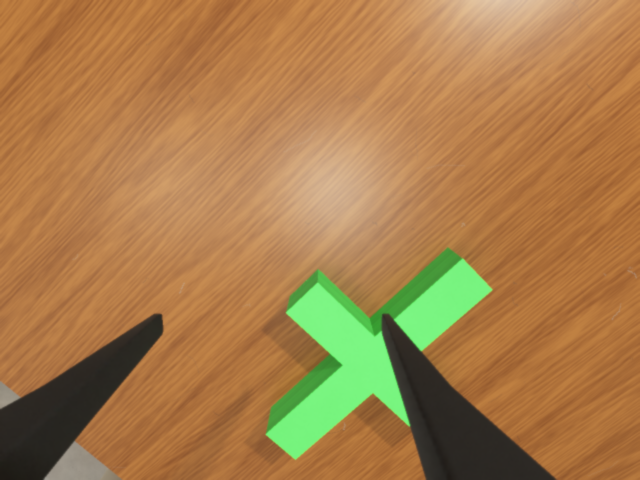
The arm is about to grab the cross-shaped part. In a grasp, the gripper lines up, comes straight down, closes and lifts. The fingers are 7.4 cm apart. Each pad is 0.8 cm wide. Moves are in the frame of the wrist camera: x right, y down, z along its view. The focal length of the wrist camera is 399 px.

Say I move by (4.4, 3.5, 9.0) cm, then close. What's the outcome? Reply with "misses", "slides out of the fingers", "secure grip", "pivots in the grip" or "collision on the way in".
secure grip

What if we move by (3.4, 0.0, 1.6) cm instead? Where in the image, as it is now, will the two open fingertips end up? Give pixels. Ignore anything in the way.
(268, 313) and (464, 314)

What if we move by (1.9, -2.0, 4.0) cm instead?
(241, 258) and (410, 258)
